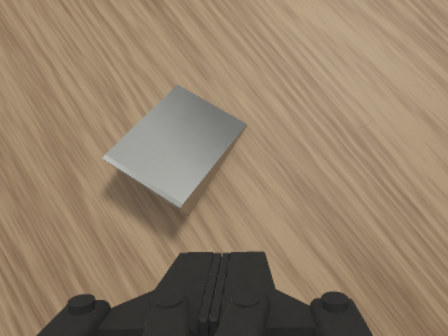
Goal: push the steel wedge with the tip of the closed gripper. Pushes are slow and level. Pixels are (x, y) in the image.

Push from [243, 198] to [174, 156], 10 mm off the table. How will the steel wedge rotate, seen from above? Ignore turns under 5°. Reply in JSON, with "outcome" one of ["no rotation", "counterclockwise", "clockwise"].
{"outcome": "no rotation"}
